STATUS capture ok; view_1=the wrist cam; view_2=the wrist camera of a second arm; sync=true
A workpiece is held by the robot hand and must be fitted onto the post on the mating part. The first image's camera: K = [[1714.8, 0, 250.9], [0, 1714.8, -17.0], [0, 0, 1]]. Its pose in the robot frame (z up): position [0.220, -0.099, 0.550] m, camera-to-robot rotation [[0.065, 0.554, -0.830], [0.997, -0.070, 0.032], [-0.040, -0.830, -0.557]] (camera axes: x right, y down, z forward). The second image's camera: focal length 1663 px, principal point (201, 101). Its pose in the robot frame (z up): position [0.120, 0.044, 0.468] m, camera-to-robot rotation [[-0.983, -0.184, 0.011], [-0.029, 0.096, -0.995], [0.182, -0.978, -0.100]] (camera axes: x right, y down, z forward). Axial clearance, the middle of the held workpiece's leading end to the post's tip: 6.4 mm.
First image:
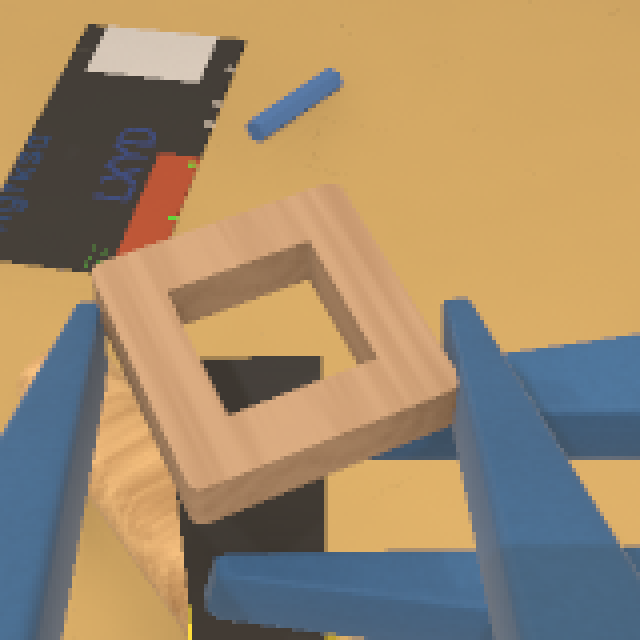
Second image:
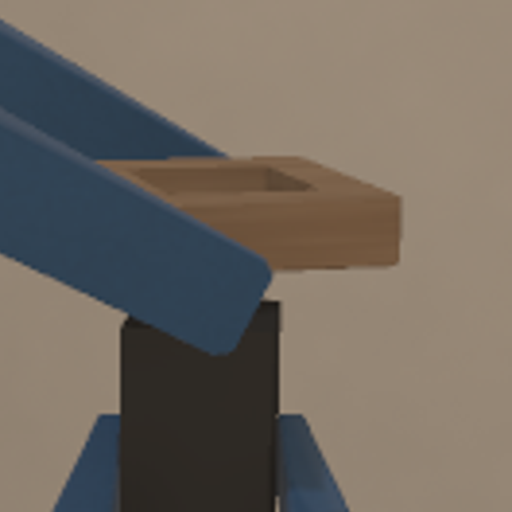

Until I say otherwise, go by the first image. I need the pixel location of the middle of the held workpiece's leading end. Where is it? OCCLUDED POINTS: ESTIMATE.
(270, 362)
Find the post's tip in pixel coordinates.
(250, 418)
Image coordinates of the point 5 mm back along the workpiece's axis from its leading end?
(270, 327)
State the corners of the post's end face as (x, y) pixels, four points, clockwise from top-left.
(179, 358), (321, 355), (325, 482), (175, 485)
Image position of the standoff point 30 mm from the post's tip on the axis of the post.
(238, 194)
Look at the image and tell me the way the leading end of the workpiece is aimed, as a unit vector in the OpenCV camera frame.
[0.02, 0.73, 0.68]
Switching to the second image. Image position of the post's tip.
(204, 313)
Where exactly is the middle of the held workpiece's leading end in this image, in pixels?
(218, 243)
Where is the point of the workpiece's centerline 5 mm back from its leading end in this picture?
(220, 184)
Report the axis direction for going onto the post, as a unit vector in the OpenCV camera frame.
[-0.02, 1.00, 0.10]
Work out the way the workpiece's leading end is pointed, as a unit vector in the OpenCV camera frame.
[-0.02, 0.99, 0.11]
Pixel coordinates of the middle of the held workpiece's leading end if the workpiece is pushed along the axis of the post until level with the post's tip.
(217, 318)
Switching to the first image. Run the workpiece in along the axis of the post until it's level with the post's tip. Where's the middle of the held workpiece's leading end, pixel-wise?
(272, 405)
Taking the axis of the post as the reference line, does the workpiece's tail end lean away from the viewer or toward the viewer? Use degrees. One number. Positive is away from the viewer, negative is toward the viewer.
0
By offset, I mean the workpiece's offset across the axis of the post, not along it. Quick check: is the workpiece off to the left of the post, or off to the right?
It's off to the right.
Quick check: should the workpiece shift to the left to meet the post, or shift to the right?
It should shift to the left.
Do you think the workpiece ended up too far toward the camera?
No
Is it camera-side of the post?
No.
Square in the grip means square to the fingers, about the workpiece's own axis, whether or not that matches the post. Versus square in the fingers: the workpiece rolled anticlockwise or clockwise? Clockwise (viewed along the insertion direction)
anticlockwise
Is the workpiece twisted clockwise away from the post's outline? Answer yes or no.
No
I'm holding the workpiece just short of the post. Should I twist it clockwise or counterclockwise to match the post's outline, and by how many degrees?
Clockwise, 24 degrees.
